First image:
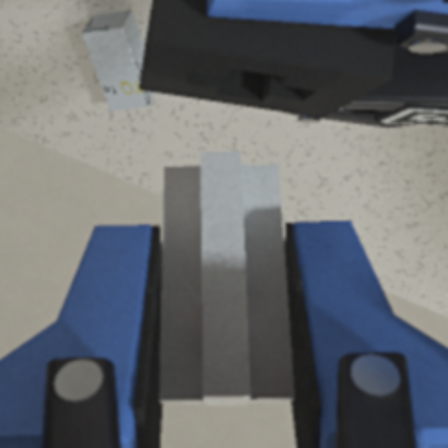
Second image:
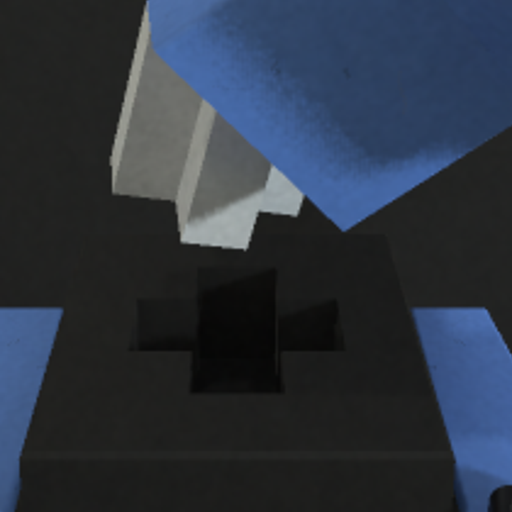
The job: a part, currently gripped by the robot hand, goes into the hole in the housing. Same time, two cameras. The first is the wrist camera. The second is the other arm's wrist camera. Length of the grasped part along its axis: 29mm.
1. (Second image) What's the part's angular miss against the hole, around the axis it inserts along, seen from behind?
9 degrees counterclockwise
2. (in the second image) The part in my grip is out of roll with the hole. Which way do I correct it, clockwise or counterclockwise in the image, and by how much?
Clockwise, by 9°.
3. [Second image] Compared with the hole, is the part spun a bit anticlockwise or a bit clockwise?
anticlockwise
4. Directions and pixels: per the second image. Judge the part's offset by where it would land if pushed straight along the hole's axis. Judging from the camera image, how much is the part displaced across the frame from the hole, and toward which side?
2.9 mm toward the left
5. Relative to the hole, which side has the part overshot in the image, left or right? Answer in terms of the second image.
Left
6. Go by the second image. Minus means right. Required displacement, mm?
-2.9 mm
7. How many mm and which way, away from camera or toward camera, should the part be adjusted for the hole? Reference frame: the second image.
2.2 mm toward the camera.
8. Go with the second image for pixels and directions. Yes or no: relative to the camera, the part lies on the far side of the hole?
Yes
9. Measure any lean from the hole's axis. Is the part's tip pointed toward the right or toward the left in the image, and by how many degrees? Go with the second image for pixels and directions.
Toward the left, 14°
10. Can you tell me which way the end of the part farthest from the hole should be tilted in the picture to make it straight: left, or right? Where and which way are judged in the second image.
Left
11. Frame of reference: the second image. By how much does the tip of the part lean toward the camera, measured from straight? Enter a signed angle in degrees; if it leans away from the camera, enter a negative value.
-7°
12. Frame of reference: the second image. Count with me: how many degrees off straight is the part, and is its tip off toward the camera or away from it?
7 degrees, away from the camera.
